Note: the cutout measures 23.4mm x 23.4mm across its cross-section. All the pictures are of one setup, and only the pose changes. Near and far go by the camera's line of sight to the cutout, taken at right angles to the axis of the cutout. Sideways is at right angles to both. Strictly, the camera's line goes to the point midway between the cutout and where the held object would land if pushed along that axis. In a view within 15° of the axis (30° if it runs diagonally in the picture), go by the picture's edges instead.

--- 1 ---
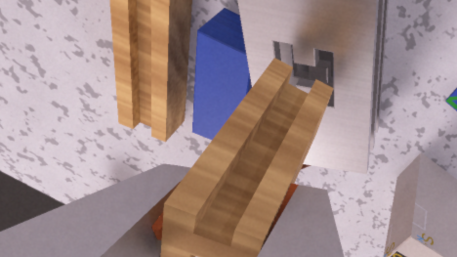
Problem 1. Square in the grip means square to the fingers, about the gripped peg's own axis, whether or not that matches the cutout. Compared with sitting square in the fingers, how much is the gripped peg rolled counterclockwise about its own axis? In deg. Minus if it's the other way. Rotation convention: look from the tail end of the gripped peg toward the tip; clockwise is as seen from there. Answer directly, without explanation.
-19

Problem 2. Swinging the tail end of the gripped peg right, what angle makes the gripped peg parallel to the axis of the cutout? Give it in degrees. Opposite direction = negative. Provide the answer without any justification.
0

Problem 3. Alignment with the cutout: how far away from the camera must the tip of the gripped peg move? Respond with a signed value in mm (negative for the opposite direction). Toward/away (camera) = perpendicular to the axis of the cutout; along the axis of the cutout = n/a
-2.7

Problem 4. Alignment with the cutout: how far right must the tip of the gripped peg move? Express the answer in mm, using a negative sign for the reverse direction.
-1.4
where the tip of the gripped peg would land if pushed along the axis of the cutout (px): [305, 83]

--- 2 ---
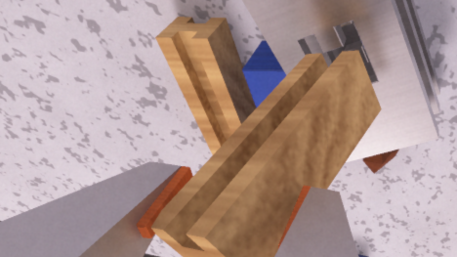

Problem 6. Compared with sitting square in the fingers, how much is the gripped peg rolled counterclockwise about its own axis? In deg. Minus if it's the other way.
25

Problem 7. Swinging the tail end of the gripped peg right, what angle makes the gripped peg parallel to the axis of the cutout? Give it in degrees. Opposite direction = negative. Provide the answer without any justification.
13

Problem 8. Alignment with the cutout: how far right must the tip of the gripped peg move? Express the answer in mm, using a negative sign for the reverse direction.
-4.6
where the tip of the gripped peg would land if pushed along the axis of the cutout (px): [350, 66]

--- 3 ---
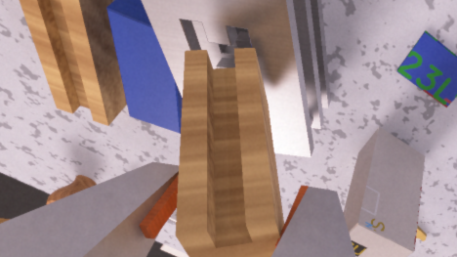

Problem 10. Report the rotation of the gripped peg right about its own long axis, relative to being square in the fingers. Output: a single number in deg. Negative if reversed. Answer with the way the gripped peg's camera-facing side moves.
-3

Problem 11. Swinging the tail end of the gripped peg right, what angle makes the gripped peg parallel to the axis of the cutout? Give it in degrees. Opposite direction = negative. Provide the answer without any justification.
-16

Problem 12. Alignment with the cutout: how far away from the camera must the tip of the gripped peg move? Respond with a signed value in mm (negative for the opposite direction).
-0.8

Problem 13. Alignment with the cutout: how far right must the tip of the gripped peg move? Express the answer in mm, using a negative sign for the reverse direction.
-5.7
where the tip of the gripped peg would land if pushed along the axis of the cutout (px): [236, 68]

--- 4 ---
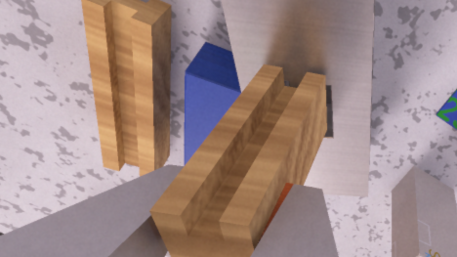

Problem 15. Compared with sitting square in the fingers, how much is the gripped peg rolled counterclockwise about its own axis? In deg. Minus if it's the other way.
0

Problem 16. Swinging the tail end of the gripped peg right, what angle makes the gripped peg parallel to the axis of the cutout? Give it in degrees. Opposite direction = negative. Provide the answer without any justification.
7

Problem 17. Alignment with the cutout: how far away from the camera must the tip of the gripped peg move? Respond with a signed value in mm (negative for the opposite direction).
5.2

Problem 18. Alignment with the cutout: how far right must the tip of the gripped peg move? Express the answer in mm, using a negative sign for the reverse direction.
3.3
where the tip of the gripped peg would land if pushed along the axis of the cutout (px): [297, 96]

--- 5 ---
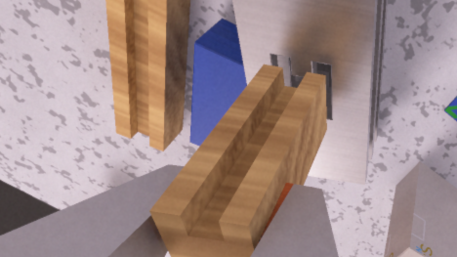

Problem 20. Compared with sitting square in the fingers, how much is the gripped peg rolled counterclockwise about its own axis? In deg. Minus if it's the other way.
0

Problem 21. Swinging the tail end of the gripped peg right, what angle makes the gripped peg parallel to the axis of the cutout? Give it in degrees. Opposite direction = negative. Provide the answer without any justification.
0

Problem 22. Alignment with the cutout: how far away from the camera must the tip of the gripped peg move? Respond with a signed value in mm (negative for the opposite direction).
0.0

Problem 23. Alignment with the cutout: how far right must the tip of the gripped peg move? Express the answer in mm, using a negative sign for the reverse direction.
0.0
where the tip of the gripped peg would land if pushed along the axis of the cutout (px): [303, 88]

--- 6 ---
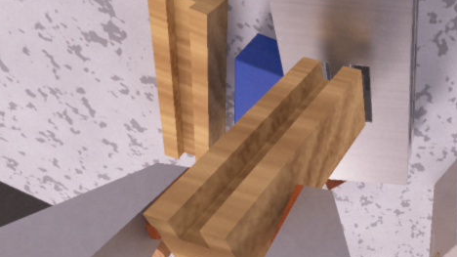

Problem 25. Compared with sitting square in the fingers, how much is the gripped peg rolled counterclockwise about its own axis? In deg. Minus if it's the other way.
6

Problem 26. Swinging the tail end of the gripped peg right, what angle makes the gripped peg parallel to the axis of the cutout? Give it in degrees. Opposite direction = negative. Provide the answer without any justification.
10

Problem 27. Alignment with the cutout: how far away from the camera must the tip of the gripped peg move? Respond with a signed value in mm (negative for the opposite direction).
4.5

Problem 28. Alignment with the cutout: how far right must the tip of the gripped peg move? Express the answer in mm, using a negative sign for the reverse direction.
2.4
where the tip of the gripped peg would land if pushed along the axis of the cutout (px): [341, 81]

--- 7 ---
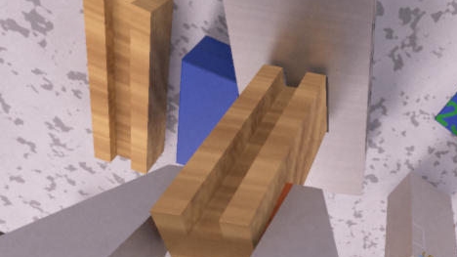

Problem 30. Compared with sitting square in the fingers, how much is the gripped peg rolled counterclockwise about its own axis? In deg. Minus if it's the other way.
0

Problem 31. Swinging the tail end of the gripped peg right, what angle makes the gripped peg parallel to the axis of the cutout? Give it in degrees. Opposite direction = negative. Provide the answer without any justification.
4

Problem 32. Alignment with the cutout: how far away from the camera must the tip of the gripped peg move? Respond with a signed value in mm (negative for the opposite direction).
2.4

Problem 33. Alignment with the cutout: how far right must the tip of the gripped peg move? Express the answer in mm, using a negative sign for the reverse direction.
0.9
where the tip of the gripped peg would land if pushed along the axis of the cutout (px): [298, 95]

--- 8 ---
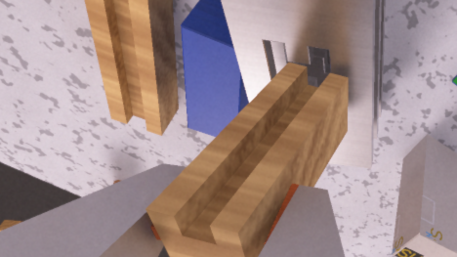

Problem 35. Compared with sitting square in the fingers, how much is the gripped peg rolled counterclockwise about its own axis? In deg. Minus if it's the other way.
0

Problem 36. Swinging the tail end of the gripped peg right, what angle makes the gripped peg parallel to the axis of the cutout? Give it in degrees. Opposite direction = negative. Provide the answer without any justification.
11

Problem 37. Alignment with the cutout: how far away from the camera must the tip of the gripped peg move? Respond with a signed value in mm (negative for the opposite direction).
-3.3

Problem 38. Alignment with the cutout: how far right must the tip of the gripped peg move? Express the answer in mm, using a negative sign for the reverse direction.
-9.4
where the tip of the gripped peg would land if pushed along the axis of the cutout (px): [321, 92]
